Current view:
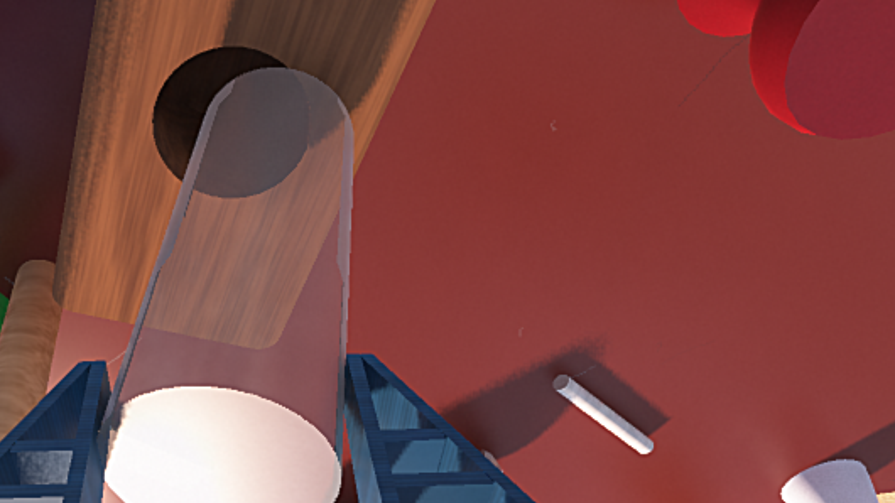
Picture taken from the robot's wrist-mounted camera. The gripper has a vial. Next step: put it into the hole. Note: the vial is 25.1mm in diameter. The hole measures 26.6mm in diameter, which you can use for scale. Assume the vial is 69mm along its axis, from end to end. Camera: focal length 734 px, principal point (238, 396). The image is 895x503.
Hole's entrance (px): (232, 128)
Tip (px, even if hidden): (277, 141)
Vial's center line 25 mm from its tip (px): (261, 227)
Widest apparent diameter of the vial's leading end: 136 px
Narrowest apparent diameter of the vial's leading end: 127 px
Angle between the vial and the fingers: 9°
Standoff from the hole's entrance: 3 mm
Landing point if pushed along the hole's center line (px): (276, 132)
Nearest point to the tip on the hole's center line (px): (232, 137)
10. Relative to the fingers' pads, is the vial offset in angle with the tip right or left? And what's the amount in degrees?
9° right
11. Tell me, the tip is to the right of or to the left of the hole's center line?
Right
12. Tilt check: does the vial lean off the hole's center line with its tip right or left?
Right
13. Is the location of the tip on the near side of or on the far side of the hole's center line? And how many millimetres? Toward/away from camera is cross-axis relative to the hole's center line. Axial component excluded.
2 mm to the far side
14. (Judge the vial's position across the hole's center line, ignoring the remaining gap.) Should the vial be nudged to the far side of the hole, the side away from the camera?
No
